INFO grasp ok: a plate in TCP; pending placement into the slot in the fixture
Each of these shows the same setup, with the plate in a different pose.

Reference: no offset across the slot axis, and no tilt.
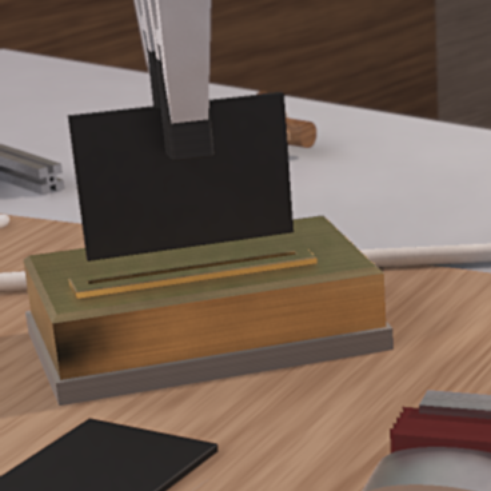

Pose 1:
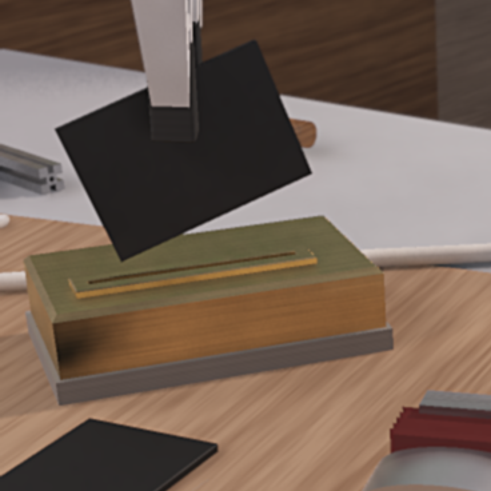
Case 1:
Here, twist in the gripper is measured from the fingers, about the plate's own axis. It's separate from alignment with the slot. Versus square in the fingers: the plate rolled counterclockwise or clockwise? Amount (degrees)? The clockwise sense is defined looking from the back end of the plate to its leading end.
counterclockwise, 20 degrees
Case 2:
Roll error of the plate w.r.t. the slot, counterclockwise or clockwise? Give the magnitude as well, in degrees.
clockwise, 3 degrees
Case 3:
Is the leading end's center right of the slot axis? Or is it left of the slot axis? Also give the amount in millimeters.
right, 7.7 mm
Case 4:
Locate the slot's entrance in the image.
(194, 267)
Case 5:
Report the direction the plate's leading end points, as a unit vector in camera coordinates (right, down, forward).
[0.33, 0.81, 0.49]

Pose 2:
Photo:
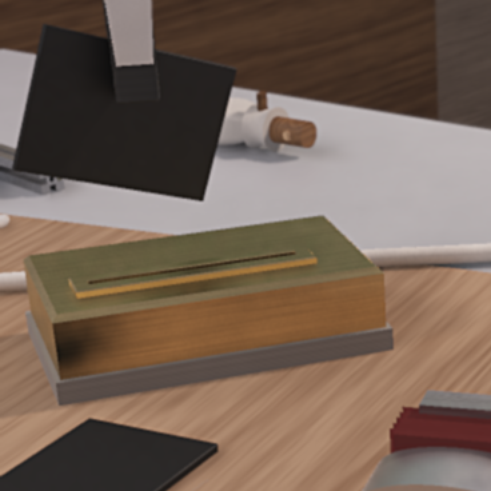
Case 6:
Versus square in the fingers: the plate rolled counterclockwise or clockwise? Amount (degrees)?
counterclockwise, 21 degrees
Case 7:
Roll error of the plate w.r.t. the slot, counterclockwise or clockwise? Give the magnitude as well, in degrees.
counterclockwise, 14 degrees
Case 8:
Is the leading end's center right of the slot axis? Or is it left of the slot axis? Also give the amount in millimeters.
left, 20.5 mm
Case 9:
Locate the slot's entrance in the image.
(194, 267)
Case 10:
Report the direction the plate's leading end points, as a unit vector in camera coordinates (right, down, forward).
[-0.29, 0.91, 0.30]

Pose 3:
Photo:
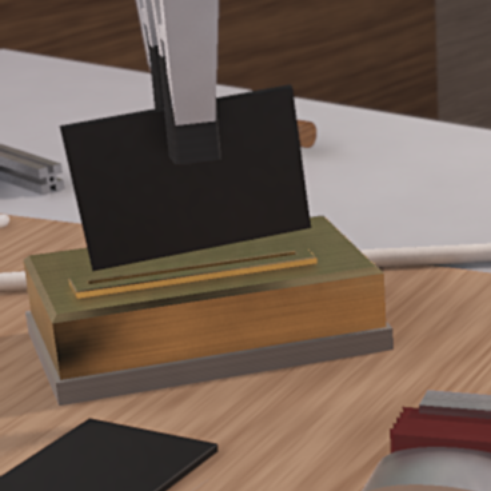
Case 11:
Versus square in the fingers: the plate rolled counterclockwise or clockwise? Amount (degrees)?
clockwise, 5 degrees
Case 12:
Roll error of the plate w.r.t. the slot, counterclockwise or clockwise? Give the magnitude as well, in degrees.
clockwise, 5 degrees
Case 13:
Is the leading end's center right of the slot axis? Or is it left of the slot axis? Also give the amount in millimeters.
right, 2.8 mm
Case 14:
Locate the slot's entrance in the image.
(194, 267)
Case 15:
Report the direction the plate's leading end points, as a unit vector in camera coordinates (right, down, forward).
[0.06, 0.80, 0.59]

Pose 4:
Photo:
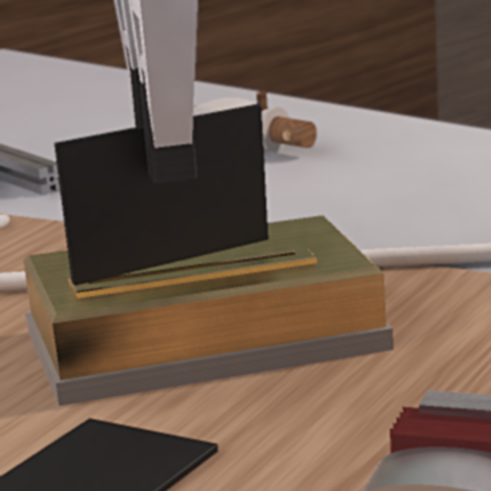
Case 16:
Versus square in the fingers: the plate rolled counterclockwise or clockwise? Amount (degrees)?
counterclockwise, 12 degrees
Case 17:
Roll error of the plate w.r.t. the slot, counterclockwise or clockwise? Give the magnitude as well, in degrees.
counterclockwise, 12 degrees
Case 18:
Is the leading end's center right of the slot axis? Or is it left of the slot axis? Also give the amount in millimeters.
left, 5.7 mm
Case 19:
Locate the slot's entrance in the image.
(194, 267)
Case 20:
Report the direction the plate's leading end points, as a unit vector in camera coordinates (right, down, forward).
[-0.02, 0.84, 0.54]

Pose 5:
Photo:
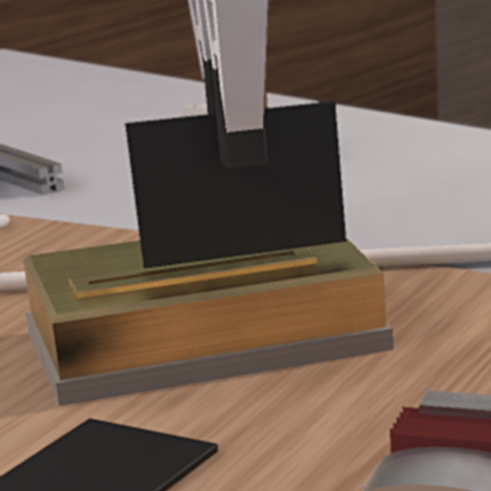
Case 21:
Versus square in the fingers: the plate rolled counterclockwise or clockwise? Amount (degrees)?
0 degrees
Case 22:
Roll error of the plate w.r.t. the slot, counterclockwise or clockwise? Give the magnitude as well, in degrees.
clockwise, 1 degree
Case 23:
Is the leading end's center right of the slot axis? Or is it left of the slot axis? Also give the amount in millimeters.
right, 15.0 mm
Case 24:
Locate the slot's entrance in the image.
(194, 267)
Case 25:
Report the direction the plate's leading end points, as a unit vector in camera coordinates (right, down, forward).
[0.05, 0.93, 0.37]

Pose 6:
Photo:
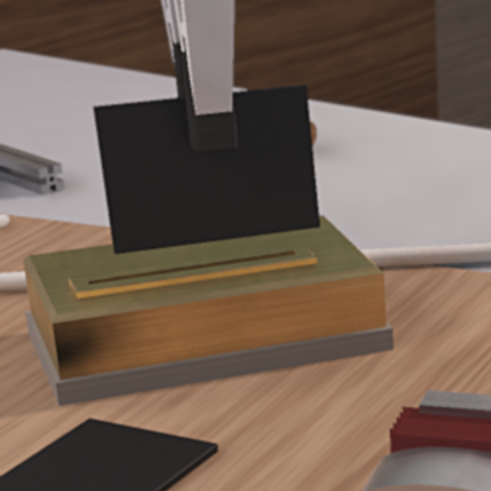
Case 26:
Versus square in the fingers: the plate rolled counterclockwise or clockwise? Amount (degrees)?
0 degrees
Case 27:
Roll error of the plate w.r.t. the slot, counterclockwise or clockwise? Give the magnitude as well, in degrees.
clockwise, 2 degrees
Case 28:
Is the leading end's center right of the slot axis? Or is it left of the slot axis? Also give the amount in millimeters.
right, 7.6 mm
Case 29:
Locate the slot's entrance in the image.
(194, 267)
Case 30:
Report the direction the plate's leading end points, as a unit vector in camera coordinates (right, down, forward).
[0.06, 0.94, 0.34]
